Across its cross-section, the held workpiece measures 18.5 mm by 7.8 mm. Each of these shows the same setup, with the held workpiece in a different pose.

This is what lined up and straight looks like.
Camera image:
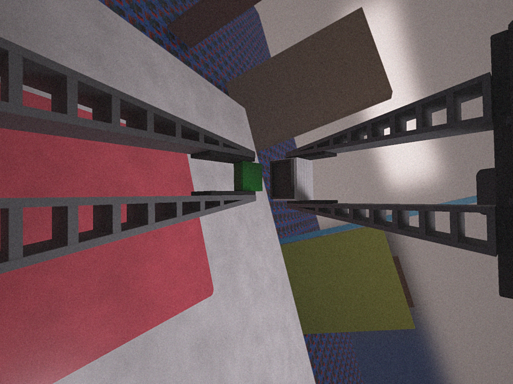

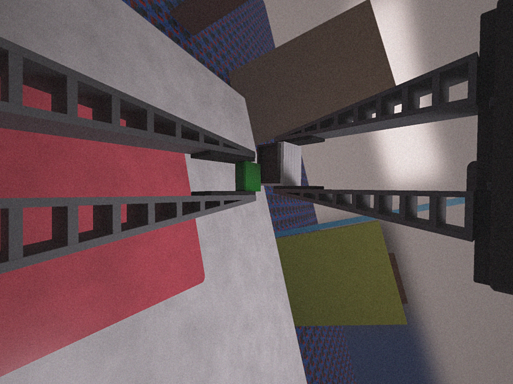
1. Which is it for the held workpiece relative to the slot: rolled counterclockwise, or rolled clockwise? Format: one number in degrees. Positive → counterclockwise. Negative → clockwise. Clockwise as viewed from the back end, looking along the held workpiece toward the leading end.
2
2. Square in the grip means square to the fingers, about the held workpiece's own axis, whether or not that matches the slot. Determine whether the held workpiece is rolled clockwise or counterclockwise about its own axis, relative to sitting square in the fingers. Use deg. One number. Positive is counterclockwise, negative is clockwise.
0
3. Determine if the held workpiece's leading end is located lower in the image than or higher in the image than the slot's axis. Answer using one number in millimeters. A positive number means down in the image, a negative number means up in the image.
11
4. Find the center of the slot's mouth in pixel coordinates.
(266, 163)
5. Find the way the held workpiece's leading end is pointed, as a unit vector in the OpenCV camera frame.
[0.49, 0.01, 0.87]
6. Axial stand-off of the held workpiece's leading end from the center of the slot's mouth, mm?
18 mm

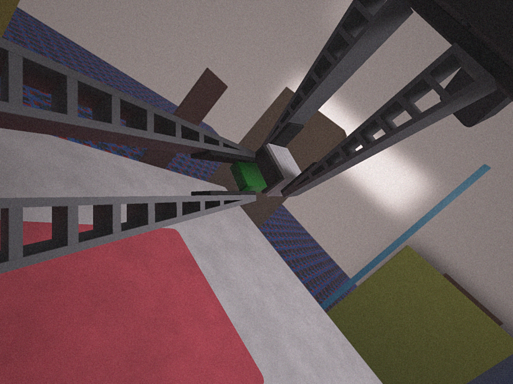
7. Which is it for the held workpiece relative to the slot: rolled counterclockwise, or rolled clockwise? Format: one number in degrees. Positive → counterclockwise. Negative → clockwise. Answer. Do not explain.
-2
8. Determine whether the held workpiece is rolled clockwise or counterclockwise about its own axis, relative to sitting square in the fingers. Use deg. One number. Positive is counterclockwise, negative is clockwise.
29
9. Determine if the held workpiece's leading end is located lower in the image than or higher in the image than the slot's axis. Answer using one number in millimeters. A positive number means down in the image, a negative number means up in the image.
6
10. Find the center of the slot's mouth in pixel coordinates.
(262, 169)
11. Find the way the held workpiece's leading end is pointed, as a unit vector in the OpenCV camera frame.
[0.63, 0.00, 0.77]
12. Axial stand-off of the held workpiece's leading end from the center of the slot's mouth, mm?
11 mm

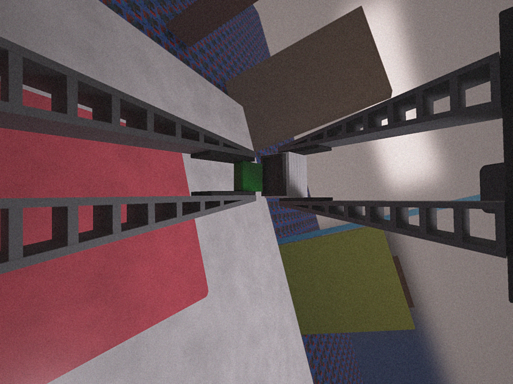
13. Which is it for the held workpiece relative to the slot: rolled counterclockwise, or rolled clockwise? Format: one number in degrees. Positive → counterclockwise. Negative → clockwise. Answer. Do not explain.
0
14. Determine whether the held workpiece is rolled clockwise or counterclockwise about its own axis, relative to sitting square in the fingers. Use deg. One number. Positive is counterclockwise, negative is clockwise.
0
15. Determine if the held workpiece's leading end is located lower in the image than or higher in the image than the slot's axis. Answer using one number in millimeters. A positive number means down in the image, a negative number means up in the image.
3
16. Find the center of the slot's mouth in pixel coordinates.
(271, 175)
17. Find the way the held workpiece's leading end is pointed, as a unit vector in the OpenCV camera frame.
[0.63, 0.02, 0.77]
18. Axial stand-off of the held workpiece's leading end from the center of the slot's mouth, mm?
13 mm

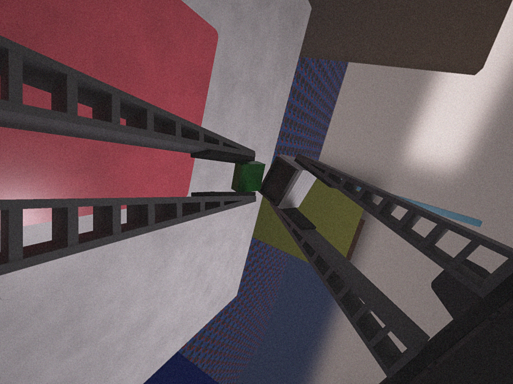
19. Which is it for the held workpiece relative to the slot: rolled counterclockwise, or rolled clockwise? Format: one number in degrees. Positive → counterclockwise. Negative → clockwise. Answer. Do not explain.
15
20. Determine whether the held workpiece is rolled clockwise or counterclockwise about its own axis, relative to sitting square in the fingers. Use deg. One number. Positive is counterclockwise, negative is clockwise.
-22
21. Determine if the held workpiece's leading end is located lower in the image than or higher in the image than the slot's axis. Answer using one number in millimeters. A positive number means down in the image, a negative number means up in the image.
-3
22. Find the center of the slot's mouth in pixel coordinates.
(275, 181)
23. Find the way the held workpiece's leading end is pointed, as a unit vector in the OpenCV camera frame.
[0.70, -0.09, 0.71]
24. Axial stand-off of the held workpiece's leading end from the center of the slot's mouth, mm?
12 mm

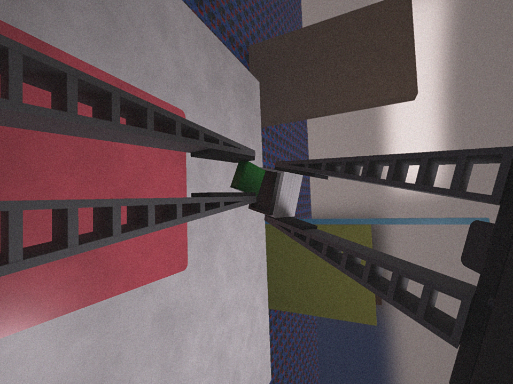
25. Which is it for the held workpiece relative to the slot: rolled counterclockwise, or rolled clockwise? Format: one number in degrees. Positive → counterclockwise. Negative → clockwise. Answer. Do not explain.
0
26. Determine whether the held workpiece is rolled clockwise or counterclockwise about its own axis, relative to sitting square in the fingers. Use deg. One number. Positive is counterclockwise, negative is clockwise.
-14
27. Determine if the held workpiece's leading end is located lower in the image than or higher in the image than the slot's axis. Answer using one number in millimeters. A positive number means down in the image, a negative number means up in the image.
-5
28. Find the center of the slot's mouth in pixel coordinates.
(262, 191)
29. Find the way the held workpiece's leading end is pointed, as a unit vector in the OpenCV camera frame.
[0.57, 0.24, 0.78]
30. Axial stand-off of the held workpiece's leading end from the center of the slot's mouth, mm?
6 mm

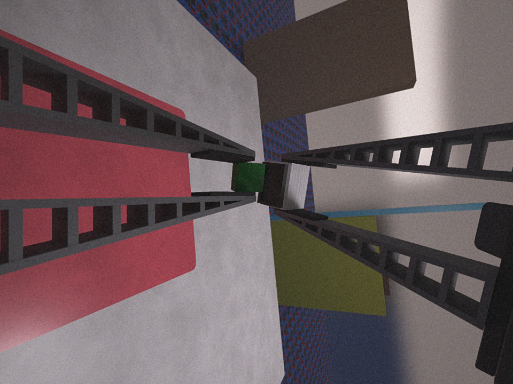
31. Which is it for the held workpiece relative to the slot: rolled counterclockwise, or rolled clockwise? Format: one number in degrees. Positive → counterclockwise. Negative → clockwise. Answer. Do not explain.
-1
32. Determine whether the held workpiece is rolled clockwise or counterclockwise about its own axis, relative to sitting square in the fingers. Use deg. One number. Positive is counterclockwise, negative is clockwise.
-12
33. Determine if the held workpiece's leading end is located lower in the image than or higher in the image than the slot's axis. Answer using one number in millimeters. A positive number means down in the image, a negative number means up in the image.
-4
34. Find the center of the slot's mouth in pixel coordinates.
(270, 184)
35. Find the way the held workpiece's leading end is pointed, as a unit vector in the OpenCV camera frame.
[0.83, -0.01, 0.55]
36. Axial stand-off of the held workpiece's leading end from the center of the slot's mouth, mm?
9 mm

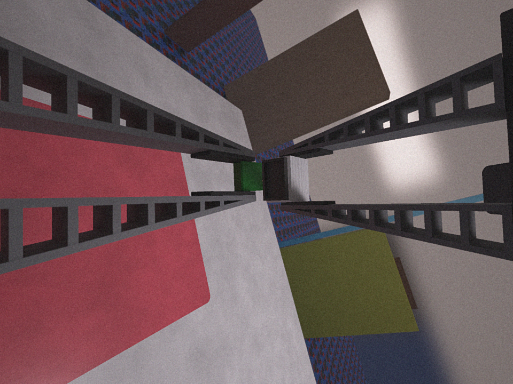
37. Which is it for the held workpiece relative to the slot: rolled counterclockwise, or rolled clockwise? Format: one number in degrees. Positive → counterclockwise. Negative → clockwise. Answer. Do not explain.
-1
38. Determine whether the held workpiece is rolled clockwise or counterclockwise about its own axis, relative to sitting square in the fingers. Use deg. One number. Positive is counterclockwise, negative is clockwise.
0
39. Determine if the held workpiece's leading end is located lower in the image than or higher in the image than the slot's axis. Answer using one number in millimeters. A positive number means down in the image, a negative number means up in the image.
-1
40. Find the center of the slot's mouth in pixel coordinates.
(273, 179)
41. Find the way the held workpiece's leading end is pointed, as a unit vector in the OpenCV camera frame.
[0.63, -0.03, 0.77]
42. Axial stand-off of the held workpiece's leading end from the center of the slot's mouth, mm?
13 mm
